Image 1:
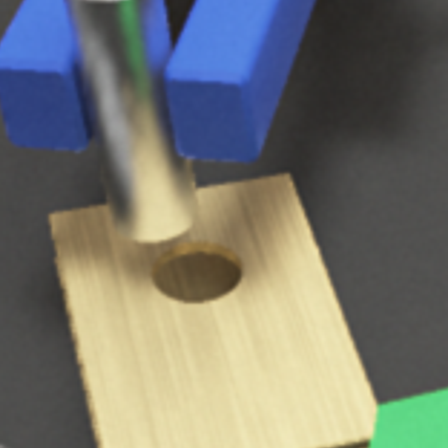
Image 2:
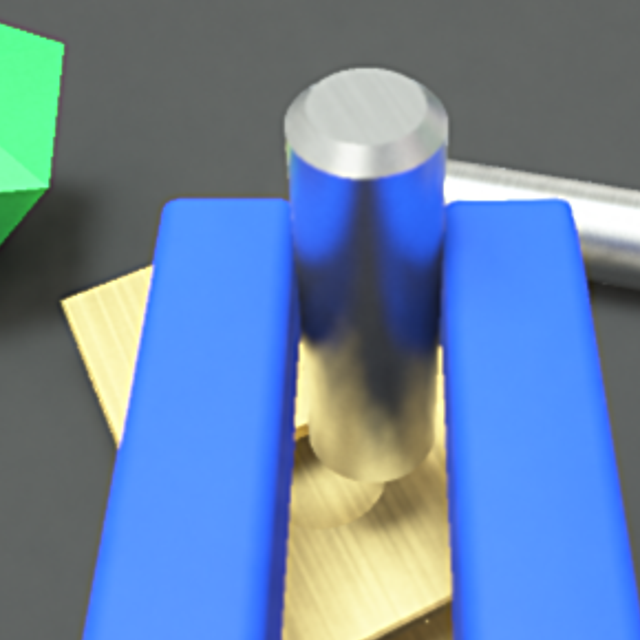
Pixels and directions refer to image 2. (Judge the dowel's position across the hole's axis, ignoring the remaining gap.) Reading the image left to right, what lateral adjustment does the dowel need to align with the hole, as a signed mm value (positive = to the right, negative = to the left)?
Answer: -6 mm
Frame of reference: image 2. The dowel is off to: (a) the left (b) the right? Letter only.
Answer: b
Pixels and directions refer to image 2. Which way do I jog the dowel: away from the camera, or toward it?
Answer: away
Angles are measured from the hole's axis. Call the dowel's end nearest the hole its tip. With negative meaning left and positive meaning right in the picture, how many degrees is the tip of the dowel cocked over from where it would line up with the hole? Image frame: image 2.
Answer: -4°
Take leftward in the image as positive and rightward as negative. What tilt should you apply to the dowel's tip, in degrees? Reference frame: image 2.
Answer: -4°
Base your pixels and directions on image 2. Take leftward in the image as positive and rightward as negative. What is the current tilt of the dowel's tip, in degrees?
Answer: 4°
